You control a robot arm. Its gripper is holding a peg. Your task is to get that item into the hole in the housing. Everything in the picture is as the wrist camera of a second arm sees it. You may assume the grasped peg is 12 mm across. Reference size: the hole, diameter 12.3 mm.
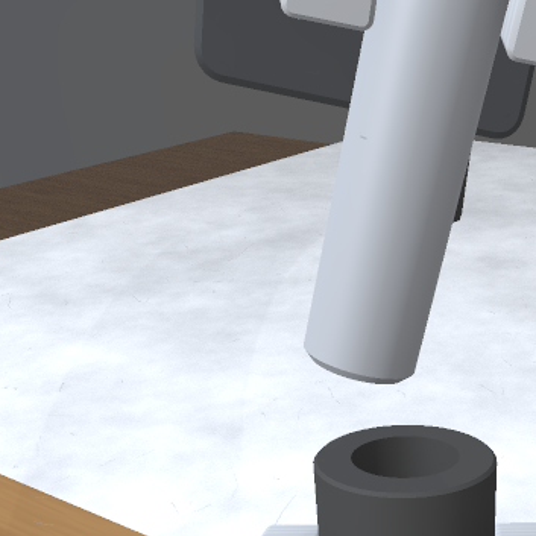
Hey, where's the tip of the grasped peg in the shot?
(357, 366)
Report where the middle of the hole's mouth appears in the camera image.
(405, 456)
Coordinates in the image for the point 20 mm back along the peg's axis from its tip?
(402, 169)
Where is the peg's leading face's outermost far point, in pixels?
(358, 352)
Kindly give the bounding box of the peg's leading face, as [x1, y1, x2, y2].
[311, 348, 403, 384]
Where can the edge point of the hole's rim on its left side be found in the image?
(350, 457)
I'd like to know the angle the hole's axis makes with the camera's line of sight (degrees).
68
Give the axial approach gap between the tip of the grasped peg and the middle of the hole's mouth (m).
0.0109
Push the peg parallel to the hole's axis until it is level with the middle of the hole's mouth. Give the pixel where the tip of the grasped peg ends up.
(362, 460)
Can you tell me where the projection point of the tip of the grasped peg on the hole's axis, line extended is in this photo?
(403, 362)
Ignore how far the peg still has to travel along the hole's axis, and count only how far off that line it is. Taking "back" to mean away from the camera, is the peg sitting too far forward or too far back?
too far forward
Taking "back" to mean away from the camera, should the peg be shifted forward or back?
back
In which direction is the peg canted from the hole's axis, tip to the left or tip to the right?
Left
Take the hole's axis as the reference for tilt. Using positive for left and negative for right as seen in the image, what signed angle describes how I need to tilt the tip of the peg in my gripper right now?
-15°
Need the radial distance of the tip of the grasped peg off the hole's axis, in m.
0.0050
